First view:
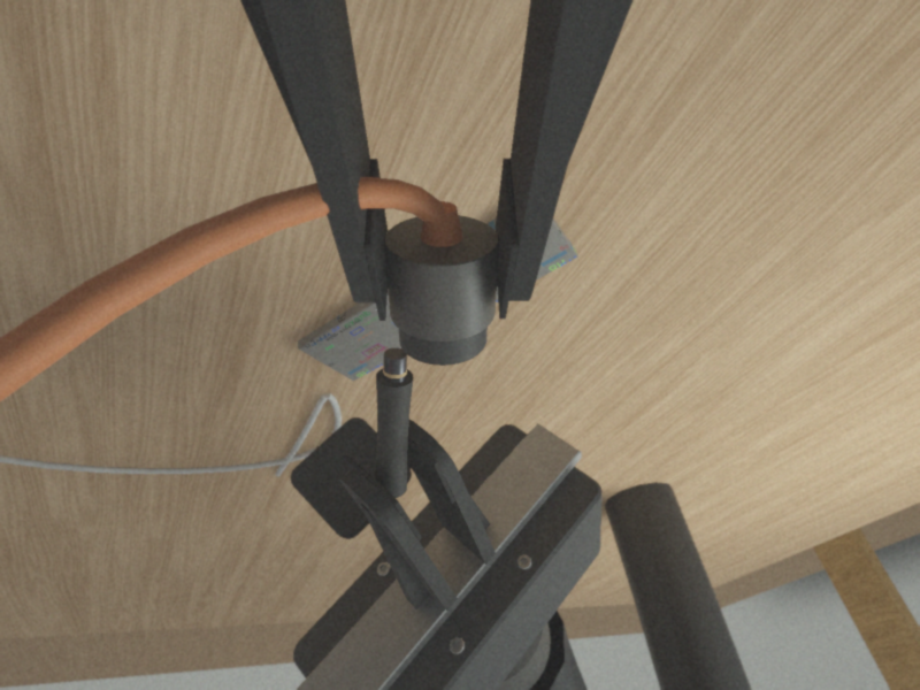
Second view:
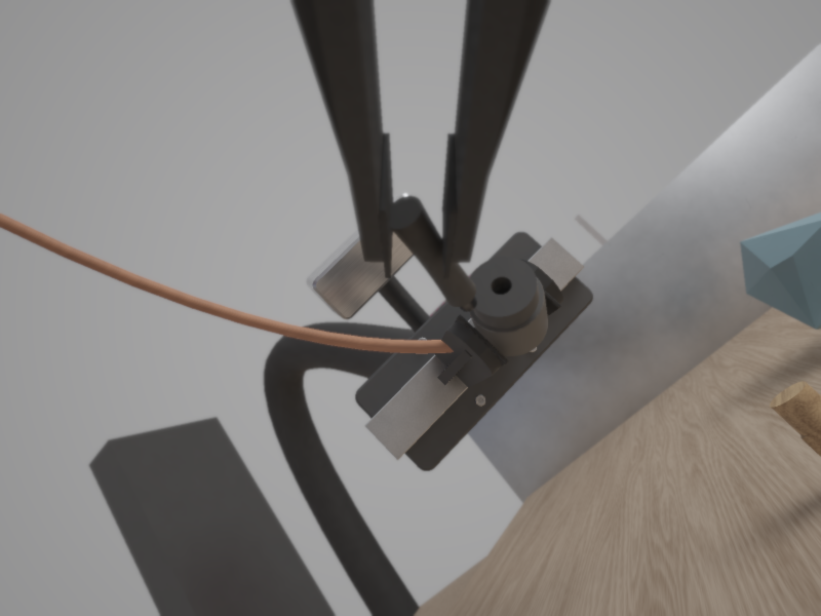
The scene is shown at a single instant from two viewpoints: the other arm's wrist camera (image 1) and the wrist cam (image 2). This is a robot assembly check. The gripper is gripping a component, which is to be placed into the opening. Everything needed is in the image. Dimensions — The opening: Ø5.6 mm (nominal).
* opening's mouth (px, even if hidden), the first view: [443, 337]
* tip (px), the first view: [395, 353]
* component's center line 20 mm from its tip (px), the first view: [393, 425]
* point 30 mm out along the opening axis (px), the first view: [444, 433]
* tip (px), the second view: [468, 303]
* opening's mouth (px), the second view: [501, 285]
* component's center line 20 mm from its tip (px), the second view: [440, 264]
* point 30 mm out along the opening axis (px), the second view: [482, 217]
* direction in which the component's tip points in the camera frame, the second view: [0.43, 0.46, 0.78]
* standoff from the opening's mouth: 3 mm
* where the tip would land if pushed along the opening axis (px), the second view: [470, 308]
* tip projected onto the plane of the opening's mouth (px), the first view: [394, 343]

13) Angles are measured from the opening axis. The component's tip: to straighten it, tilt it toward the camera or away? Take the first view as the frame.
Toward, by 6°.

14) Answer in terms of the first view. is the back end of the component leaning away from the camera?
no

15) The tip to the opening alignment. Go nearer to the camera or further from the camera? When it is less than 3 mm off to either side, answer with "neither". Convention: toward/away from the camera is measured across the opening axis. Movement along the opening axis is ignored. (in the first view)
neither

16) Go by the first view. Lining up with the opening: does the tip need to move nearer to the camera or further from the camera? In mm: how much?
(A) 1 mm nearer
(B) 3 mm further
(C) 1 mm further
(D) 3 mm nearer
C
